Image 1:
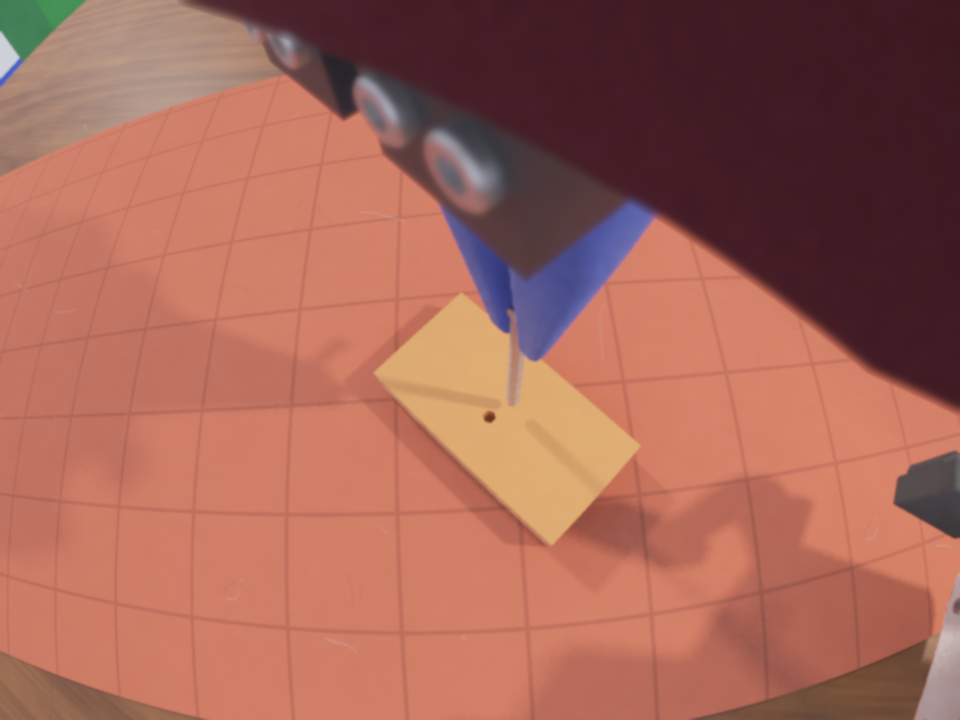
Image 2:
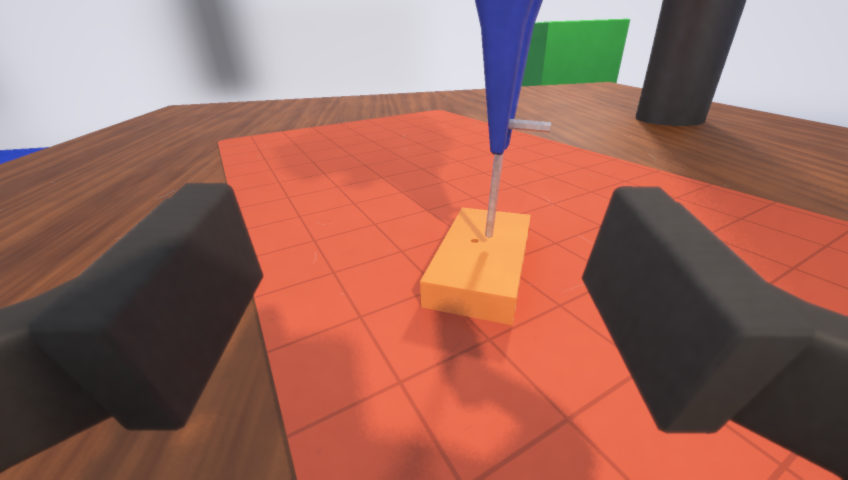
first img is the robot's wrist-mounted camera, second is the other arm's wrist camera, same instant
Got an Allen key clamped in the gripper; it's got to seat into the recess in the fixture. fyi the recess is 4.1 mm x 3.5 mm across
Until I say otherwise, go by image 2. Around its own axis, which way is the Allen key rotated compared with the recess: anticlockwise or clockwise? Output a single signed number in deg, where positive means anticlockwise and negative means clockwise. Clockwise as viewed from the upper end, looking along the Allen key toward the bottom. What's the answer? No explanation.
-1
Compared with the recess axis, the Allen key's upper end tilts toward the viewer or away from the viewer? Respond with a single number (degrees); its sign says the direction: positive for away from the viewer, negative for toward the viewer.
-1
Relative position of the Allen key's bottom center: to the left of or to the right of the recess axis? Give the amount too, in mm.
6 mm right
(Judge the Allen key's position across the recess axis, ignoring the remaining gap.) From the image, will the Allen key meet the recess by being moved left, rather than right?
Yes
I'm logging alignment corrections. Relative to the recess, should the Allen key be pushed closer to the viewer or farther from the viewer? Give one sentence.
It should be pushed farther from the viewer.
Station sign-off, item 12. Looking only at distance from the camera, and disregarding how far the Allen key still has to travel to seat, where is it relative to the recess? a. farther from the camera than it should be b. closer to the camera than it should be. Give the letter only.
b
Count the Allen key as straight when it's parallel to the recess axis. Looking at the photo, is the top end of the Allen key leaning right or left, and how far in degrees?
Right, 3°
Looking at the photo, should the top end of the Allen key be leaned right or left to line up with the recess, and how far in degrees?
Left, 3°
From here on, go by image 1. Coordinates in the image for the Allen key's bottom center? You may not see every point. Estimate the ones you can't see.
(512, 401)
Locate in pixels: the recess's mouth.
(489, 416)
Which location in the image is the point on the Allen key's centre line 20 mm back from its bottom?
(515, 372)
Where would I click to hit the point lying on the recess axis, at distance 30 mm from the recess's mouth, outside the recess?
(483, 380)
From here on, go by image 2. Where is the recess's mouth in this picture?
(474, 240)
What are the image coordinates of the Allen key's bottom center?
(488, 236)
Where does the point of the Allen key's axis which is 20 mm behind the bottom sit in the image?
(493, 195)
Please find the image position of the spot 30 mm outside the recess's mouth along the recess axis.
(477, 180)
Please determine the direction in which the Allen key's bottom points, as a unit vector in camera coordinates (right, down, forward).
[-0.01, 0.86, 0.51]
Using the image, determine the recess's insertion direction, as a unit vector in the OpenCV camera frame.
[0.03, 0.87, 0.50]
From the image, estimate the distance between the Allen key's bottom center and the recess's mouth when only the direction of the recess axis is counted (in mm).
5
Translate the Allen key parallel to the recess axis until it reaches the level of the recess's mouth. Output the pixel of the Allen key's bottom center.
(488, 245)
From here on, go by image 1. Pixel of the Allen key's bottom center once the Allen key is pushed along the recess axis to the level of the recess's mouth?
(512, 406)
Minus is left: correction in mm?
-7 mm
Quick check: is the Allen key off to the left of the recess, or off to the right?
It's off to the right.
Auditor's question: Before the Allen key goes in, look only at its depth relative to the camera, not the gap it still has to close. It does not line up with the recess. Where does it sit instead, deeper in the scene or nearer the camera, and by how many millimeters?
Deeper in the scene, 2 mm
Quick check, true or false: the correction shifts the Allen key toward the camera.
True
